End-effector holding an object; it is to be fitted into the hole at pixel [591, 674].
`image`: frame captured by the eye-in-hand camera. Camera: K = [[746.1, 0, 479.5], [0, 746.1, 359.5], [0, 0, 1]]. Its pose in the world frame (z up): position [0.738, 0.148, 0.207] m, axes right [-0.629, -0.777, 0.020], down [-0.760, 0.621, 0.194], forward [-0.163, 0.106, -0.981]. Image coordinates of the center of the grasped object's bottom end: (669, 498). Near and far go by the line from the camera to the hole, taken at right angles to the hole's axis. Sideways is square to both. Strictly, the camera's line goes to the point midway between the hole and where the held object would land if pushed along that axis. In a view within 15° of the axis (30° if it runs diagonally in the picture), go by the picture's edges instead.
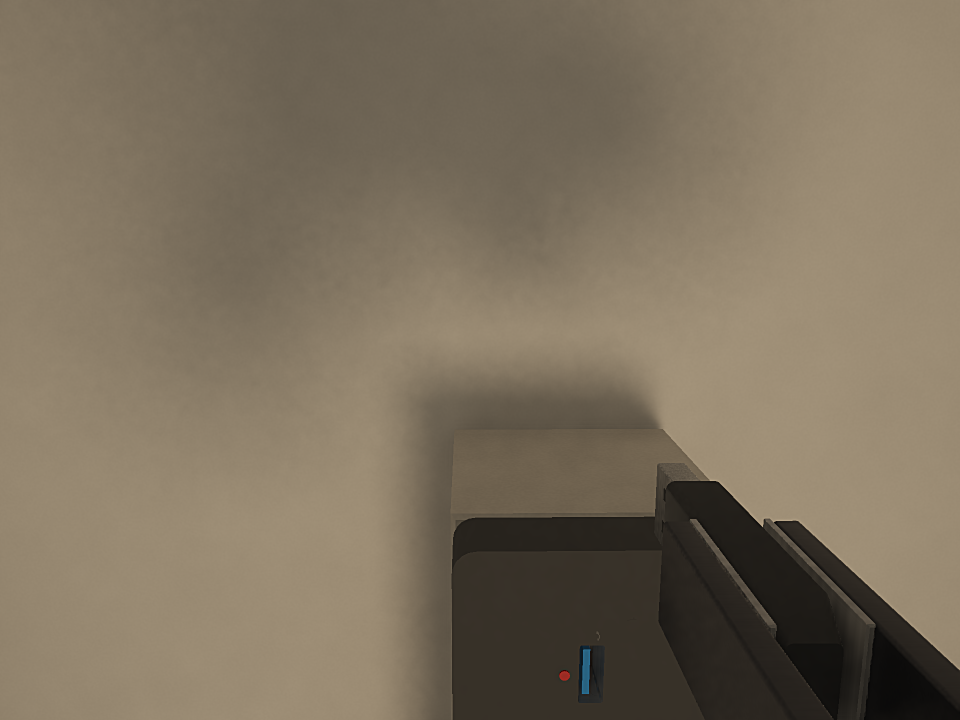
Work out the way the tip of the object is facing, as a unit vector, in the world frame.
[-0.02, 0.00, -1.00]

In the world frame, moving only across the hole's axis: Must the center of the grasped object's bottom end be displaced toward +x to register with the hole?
no

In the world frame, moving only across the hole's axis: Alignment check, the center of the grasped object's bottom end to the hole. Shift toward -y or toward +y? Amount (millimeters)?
33.1 mm +y

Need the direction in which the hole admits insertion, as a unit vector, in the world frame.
[0.00, 0.00, -1.00]

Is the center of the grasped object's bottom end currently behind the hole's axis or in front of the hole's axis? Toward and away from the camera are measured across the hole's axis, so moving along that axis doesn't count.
in front

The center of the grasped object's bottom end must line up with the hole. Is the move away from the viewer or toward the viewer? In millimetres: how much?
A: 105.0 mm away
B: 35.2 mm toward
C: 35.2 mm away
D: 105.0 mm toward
C

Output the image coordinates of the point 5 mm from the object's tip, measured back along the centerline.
(677, 510)

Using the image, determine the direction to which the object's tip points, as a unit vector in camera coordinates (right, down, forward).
[-0.01, -0.18, 0.98]

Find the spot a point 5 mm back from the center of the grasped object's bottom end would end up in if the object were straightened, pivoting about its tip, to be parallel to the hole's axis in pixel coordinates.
(678, 510)

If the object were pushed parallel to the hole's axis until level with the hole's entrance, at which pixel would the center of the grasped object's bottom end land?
(645, 465)
